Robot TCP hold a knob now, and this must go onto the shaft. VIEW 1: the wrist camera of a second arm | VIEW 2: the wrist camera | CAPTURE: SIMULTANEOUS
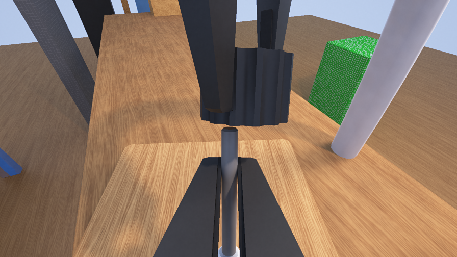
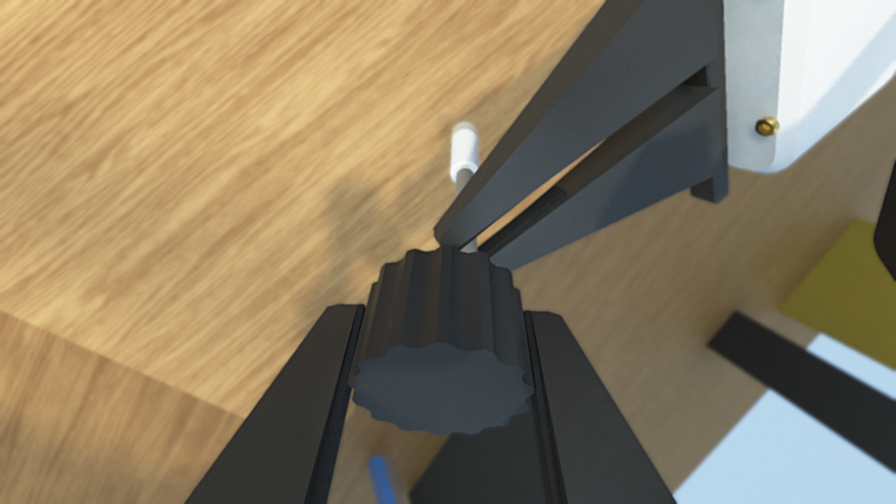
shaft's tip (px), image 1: [229, 128]
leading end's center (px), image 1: [243, 117]
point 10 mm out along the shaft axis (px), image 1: [229, 96]
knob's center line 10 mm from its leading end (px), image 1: [244, 86]
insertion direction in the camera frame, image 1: [-0.01, 0.98, 0.22]
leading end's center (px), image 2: [445, 300]
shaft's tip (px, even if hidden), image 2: [466, 299]
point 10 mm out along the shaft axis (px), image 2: [466, 341]
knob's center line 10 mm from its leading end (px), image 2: [443, 345]
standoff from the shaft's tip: 3 mm
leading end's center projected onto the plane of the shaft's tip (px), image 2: [445, 289]
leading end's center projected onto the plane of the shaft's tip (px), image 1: [243, 126]
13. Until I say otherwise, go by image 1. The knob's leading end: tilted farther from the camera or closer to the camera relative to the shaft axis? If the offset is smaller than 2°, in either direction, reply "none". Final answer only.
none
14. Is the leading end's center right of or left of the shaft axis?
right
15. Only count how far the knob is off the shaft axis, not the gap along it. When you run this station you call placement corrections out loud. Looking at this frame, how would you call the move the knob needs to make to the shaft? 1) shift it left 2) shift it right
1
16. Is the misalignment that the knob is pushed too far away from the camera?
Yes
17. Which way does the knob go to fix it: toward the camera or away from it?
Toward the camera, 2 mm.
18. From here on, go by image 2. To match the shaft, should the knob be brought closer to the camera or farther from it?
Farther
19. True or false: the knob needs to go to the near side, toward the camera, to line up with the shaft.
False
